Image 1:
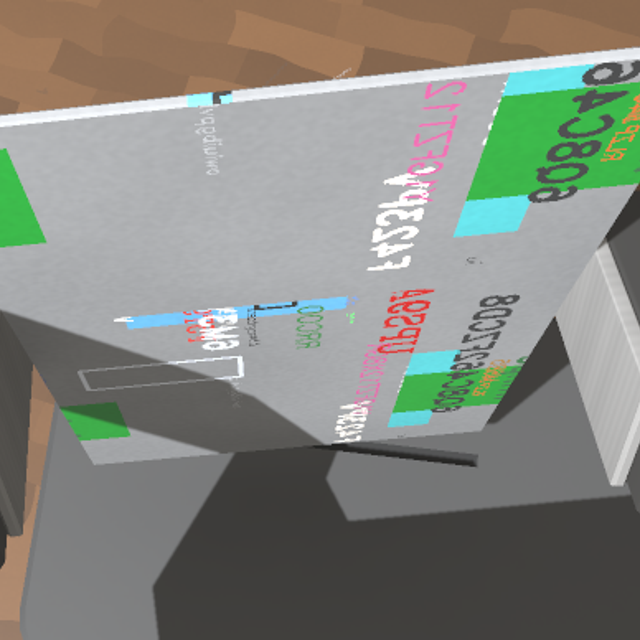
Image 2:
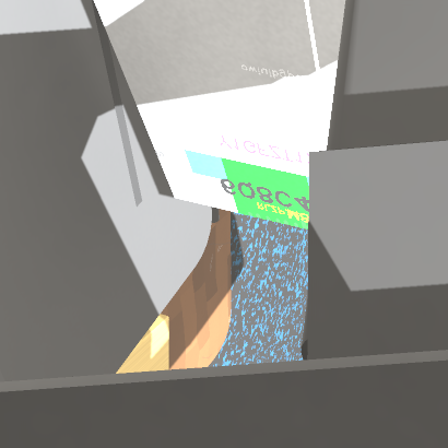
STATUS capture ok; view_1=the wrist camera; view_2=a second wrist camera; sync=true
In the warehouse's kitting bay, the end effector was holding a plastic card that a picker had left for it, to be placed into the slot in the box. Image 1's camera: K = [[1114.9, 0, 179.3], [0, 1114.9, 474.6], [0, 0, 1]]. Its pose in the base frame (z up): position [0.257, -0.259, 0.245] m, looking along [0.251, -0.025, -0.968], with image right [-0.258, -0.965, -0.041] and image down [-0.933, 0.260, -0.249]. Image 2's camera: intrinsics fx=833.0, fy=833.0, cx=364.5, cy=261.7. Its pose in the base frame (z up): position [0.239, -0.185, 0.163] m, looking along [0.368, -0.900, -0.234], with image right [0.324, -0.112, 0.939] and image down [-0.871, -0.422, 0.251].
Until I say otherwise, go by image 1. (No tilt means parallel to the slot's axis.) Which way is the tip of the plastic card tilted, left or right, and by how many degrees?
Right, 2 degrees
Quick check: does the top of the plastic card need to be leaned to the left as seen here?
No.
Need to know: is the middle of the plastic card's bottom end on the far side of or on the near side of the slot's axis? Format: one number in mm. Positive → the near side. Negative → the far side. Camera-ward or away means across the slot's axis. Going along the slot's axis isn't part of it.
2.2
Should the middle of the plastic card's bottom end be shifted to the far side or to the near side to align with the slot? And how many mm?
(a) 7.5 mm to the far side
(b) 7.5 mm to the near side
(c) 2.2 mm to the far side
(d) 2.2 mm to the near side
c
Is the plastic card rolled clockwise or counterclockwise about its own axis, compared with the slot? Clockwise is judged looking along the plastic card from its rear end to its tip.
Counterclockwise
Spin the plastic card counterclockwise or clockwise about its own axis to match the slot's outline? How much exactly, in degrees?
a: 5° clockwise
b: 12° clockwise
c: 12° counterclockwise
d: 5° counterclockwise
b
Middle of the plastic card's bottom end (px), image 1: [285, 445]
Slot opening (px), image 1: [284, 438]
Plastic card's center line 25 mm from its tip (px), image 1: [287, 387]
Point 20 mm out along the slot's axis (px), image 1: [292, 394]
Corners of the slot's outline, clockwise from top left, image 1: [101, 410], [474, 454], [473, 466], [99, 422]
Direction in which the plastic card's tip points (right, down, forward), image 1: [0.08, 0.25, 0.97]
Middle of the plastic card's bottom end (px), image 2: [125, 74]
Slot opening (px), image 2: [109, 61]
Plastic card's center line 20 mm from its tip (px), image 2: [248, 99]
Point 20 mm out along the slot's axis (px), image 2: [229, 88]
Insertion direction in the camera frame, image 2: [-0.94, -0.25, 0.23]
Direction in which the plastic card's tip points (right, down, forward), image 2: [-0.94, -0.23, 0.26]
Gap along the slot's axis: 4.2 mm
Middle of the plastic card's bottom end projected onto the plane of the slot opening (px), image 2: [100, 69]
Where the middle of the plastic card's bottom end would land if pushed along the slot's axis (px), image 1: [283, 453]
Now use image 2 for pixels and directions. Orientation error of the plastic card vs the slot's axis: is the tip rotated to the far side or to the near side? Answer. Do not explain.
Far side
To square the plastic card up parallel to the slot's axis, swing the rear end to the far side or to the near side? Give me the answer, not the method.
Far side
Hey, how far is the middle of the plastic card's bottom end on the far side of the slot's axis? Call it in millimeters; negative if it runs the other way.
-1.8
